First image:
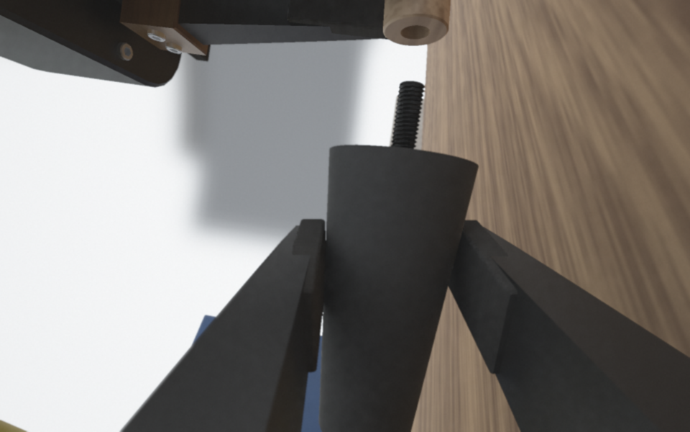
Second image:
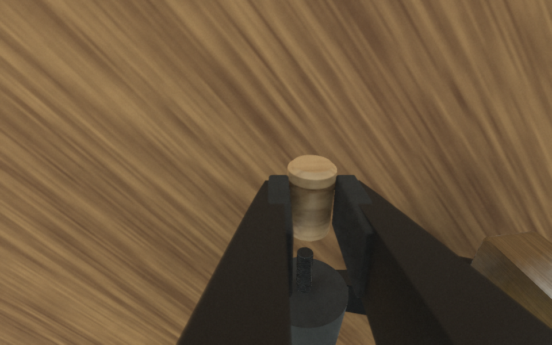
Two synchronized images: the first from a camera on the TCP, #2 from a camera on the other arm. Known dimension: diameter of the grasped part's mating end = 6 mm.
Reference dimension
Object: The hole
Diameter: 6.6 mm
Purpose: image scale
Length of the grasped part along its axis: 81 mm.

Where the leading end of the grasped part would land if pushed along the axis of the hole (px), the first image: [415, 32]
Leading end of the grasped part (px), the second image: [305, 252]
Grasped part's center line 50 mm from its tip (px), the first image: [381, 298]
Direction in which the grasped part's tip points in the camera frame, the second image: [0.00, -0.91, -0.41]

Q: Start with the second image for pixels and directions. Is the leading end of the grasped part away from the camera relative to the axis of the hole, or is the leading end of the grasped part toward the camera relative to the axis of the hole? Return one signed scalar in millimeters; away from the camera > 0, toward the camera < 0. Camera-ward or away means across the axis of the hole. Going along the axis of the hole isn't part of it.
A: 0.1
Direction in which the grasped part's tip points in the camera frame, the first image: [0.13, -0.99, -0.05]

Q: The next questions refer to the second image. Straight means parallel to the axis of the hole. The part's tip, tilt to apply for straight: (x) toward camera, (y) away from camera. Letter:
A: x

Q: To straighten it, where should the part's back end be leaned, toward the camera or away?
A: It should be leaned away from the camera.
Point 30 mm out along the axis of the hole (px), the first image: [406, 165]
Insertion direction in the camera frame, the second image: [0.01, -0.88, -0.48]

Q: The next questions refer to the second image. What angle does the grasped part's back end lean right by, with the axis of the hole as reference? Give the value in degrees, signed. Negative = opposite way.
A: 1

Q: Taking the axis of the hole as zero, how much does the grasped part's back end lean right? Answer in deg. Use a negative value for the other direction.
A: 1
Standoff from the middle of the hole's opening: 11.6 mm
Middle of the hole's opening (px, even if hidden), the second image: [307, 226]
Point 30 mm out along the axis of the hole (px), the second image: [302, 287]
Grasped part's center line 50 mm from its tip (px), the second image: [300, 343]
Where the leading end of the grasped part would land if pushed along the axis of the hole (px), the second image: [307, 226]
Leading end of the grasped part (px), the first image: [412, 84]
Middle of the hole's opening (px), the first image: [415, 32]

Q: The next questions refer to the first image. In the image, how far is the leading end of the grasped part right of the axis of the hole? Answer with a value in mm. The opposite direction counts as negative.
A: 0.1

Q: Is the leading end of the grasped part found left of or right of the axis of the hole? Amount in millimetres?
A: Right, 0.1 mm
